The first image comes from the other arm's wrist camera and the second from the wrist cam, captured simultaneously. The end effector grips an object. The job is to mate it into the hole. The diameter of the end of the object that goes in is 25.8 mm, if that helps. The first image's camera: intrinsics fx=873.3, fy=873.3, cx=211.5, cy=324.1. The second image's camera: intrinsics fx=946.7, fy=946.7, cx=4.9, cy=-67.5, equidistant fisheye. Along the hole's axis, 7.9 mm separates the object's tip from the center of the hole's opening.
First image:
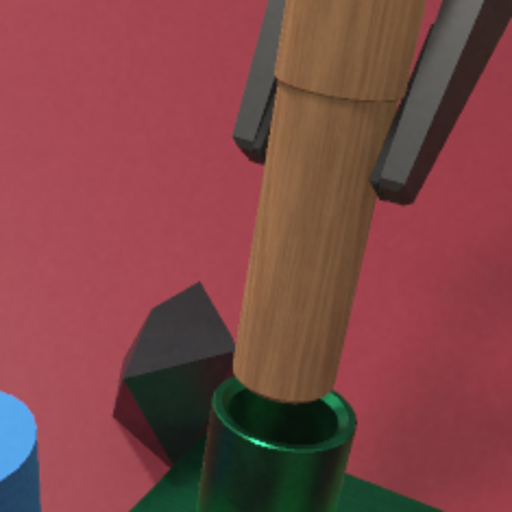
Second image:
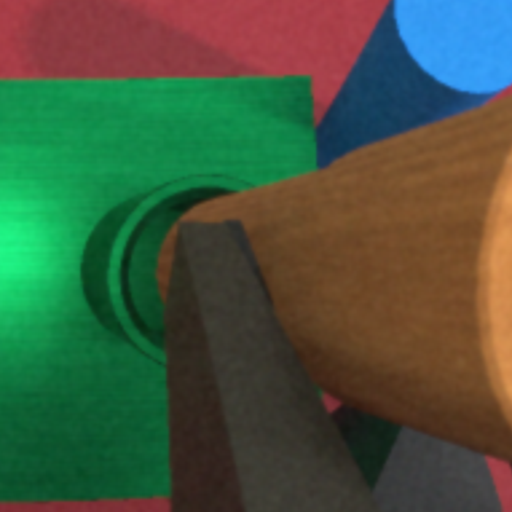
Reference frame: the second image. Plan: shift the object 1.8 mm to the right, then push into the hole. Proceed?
Not yet. That move goes the wrong way. Shift the object 1.8 mm to the left. Then push it straight in.
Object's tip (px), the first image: (282, 379)
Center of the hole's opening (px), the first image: (285, 407)
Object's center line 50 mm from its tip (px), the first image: (319, 189)
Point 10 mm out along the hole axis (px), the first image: (291, 373)
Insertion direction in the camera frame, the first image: [-0.13, 0.88, 0.46]
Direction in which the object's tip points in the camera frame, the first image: [-0.13, 0.88, 0.46]
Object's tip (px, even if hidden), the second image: (228, 270)
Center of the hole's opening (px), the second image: (208, 274)
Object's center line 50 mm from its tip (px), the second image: (325, 274)
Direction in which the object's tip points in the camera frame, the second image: [-0.01, 0.33, 0.94]
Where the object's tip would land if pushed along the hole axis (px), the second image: (217, 269)
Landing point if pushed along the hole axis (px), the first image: (277, 406)
